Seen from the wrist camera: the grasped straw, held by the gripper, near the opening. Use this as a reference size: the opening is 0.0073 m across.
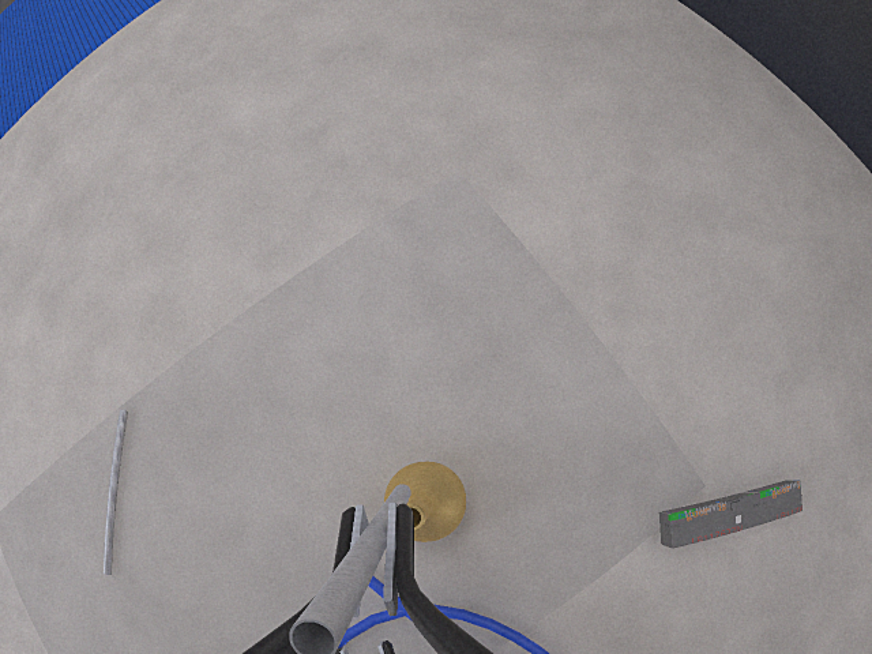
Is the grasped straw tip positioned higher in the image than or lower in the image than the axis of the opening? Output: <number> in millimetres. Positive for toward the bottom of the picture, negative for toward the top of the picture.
-10

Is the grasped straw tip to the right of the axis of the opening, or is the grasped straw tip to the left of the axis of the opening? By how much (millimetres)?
2 mm left

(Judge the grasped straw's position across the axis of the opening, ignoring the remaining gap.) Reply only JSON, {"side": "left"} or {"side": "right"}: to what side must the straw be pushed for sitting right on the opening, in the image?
{"side": "right"}

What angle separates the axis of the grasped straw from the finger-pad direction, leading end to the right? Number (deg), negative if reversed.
-1

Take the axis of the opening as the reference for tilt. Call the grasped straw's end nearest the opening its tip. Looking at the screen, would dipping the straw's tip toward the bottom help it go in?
Yes

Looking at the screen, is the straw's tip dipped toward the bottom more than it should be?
No
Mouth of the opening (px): (410, 517)
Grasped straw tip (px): (402, 492)
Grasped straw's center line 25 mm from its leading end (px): (393, 507)
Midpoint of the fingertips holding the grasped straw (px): (378, 511)
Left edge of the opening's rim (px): (400, 517)
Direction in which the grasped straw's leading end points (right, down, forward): [0.03, 0.17, 0.98]
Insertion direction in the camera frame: [0.05, 0.27, 0.96]

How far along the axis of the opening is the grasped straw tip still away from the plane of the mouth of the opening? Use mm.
Hard to tell from nearly end-on: about 6 to 24 mm. A look from the side would help.
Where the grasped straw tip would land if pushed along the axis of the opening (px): (405, 490)
